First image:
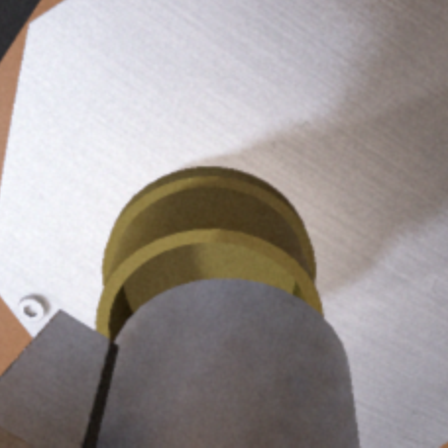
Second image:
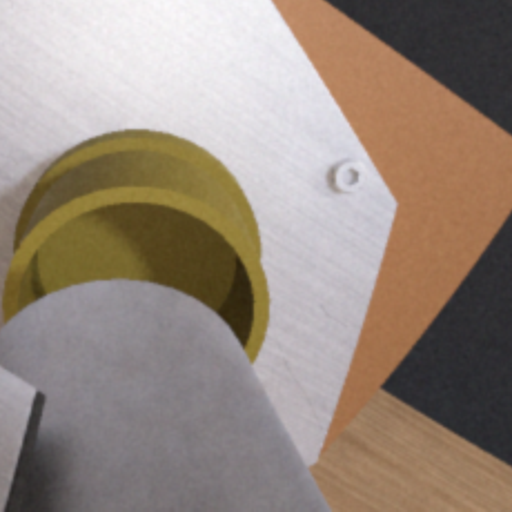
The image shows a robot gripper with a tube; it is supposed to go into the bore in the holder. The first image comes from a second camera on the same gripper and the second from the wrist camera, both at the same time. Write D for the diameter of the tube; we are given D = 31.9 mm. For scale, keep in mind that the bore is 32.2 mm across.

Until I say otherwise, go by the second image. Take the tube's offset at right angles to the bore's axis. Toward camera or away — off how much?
3.0 mm away from the camera.
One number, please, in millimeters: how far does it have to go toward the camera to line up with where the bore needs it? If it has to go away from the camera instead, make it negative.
+3.0 mm
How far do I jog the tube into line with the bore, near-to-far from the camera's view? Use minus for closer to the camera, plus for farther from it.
-3.0 mm
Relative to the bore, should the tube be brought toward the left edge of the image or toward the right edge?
It should be brought toward the right edge.
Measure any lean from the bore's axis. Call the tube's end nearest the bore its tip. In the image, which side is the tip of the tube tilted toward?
Left
